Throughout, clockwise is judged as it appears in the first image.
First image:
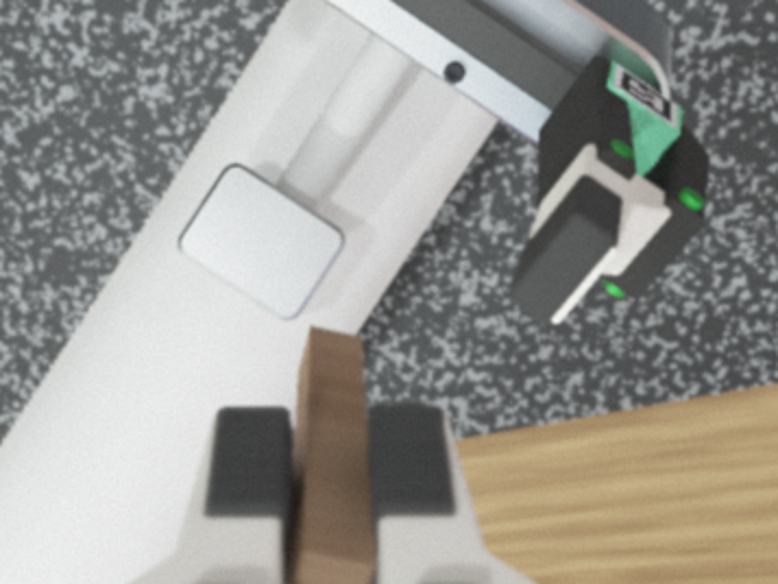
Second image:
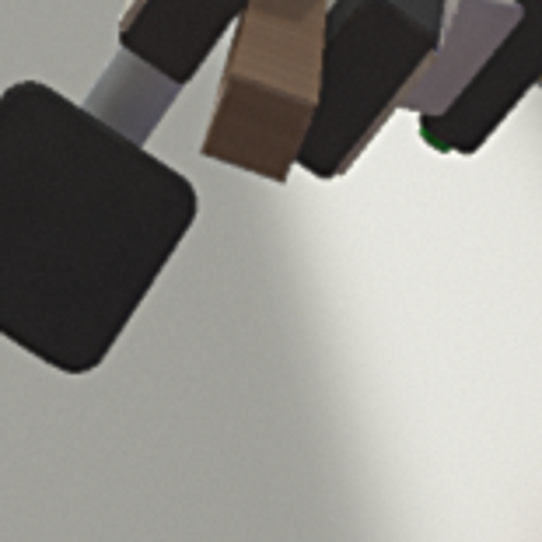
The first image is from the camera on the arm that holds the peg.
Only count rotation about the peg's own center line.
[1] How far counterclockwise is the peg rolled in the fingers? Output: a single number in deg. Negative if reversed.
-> -14.3
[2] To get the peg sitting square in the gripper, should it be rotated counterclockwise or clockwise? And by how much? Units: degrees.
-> counterclockwise, 14.3°
